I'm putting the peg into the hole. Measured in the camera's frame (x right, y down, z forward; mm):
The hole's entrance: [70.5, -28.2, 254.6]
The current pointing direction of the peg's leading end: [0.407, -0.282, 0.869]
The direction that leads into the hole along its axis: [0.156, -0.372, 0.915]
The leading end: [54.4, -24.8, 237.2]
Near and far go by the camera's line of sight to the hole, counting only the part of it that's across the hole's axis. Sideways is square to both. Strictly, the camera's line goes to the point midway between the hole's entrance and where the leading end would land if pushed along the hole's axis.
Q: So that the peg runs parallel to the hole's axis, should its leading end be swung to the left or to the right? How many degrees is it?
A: left, 13°
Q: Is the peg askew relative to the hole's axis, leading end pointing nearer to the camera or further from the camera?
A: further
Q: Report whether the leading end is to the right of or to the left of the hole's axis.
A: left
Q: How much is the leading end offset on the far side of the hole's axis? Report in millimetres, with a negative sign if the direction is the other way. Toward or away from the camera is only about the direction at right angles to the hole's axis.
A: -7.7
